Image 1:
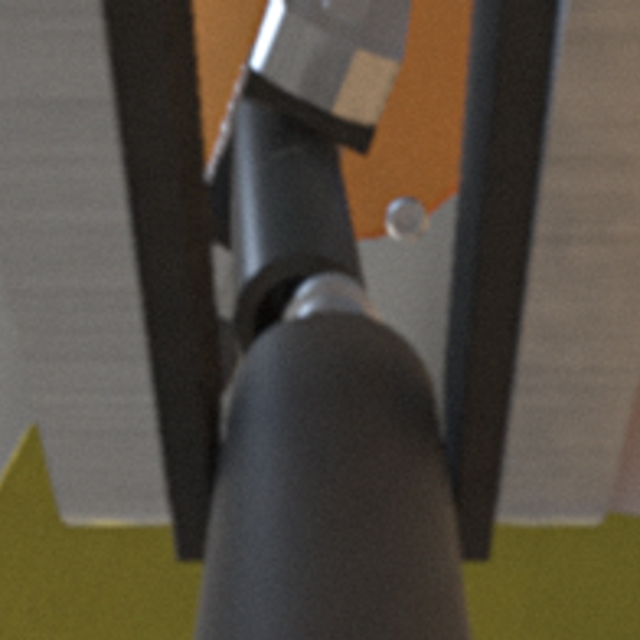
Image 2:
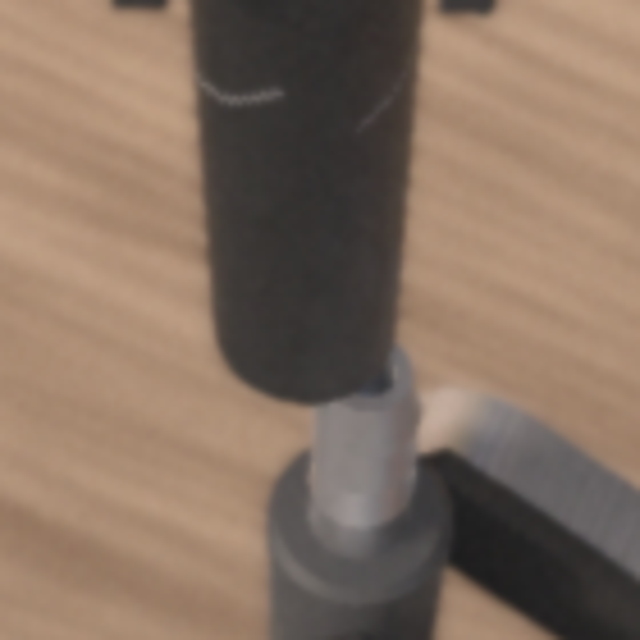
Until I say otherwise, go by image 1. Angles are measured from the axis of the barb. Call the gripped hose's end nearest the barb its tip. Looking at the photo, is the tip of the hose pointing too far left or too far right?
It's pointing too far right.

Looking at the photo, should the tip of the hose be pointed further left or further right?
It should be pointed further left.

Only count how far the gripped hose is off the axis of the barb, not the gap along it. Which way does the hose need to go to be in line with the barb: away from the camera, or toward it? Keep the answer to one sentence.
It needs to go toward the camera.

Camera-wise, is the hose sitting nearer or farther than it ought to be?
farther

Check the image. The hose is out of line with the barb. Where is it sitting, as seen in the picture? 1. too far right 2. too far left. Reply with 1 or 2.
2
